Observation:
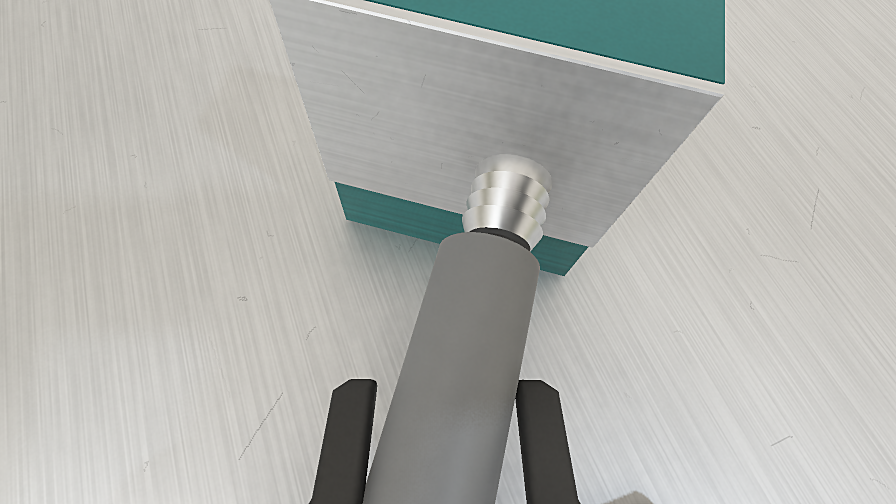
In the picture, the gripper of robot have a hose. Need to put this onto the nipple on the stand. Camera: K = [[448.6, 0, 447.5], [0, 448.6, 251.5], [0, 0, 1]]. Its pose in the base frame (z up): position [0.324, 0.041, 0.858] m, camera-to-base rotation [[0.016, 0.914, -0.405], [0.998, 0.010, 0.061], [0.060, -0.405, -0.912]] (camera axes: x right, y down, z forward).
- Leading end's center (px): [488, 258]
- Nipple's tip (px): [497, 244]
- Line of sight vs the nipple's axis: 63 deg
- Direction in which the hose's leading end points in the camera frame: [0.26, -0.86, 0.43]
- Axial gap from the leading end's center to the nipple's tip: 0.0025 m
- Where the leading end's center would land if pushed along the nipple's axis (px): [491, 247]

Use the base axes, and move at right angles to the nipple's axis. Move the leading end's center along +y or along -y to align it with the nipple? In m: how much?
0.0009 m +y

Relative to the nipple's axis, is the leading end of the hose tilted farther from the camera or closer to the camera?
Farther

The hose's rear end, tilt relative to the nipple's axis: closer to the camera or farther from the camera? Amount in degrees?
2 deg closer

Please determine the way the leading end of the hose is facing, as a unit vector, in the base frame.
[-0.96, 0.27, -0.03]

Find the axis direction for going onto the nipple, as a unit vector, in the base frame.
[-0.96, 0.27, 0.00]

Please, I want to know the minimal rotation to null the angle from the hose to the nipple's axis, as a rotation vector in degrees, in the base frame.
[0, 2, 1]

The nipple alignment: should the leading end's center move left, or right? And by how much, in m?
0.0010 m right

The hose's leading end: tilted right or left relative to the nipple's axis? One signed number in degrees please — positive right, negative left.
0

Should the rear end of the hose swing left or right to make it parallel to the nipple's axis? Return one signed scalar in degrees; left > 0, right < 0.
0

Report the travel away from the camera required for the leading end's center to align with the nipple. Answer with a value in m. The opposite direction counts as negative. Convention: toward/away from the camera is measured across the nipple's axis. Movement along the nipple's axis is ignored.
-0.0019

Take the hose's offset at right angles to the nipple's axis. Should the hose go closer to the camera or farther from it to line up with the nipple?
Closer
